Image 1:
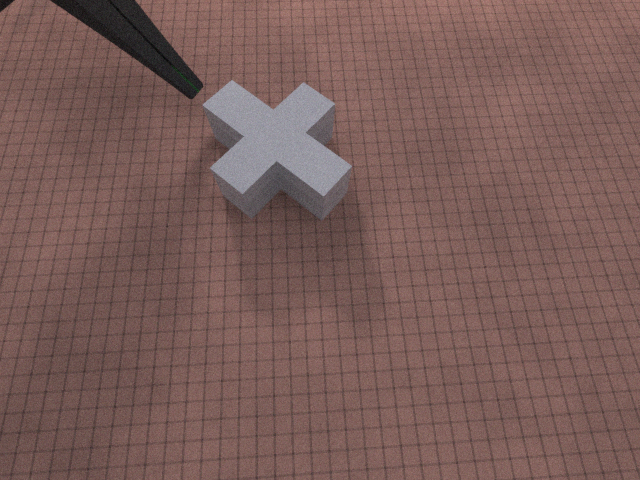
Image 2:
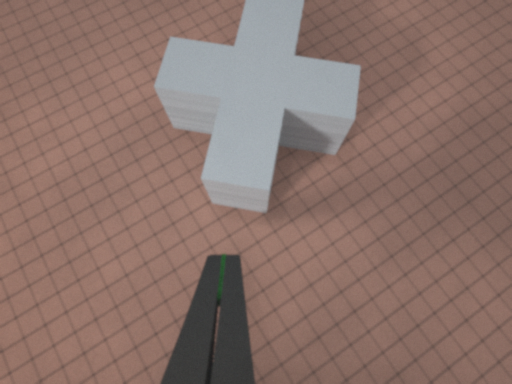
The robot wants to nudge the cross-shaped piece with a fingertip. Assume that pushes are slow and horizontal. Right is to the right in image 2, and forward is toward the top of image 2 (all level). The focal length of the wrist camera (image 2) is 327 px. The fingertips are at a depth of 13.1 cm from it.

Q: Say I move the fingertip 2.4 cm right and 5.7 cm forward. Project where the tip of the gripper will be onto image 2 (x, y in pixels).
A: (280, 130)

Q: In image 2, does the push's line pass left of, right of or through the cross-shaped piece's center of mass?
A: Right of it

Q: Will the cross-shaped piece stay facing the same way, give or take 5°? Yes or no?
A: No
